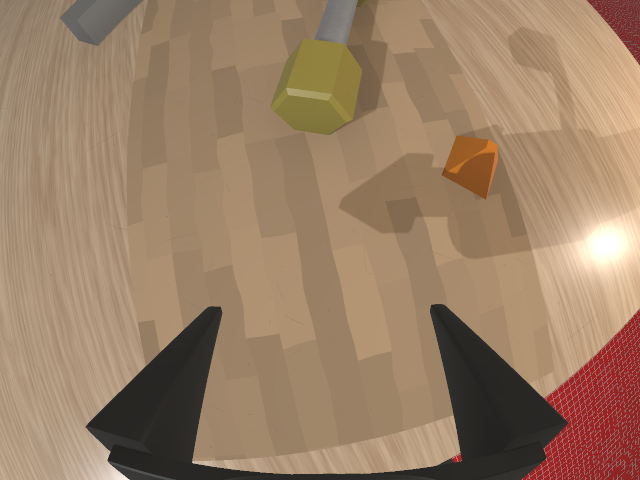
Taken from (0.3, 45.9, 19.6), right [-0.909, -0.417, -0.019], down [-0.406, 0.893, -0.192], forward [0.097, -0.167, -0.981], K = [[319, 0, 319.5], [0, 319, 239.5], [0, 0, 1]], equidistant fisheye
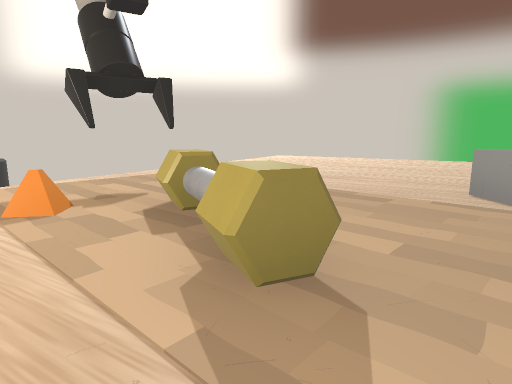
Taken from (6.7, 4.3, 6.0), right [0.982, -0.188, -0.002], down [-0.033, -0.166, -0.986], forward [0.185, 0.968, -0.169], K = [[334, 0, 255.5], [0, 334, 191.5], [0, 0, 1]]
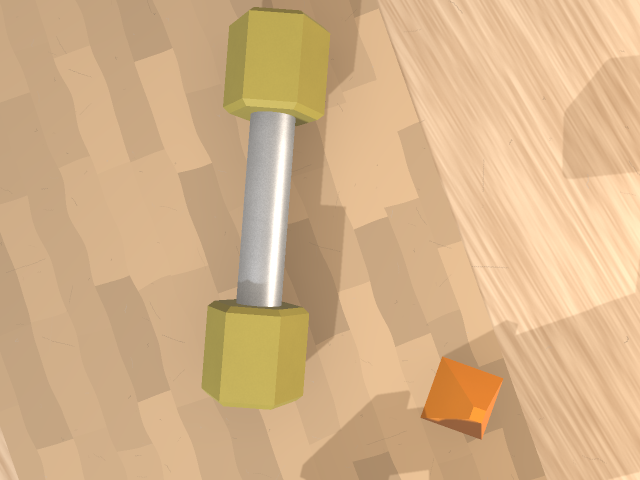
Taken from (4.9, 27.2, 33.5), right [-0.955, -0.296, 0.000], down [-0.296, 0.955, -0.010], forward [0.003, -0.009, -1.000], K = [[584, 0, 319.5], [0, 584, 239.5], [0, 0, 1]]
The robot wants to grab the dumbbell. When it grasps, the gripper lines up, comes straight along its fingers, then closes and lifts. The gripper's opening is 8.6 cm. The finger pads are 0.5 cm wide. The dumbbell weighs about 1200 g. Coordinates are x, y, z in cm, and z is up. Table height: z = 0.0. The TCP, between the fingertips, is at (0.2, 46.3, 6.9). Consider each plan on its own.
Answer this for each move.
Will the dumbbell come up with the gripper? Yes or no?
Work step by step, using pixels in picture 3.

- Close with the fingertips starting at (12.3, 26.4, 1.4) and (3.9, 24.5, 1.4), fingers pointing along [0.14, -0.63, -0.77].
Open fingertips: (195, 191) and (351, 202)
Their height above the table: 1.4 cm
Way in: clear.
The fingers overlap it by 3.0 cm from their tips.
Width at the pads: 2.3 cm
Once gripped, the pads press on it head-on.
Weight: about 1200 g
Center of mass: (266, 210)
The pads can hold that.
Answer: Yes

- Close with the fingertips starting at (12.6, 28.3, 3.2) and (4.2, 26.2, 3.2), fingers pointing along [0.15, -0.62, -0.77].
Open fingertips: (172, 220) and (338, 230)
Their height above the table: 3.2 cm
Way in: clear.
The fingers overlap it by 0.5 cm from their tips.
They meet a corner or a slope.
That's too steep for friction to hold.
Answer: No
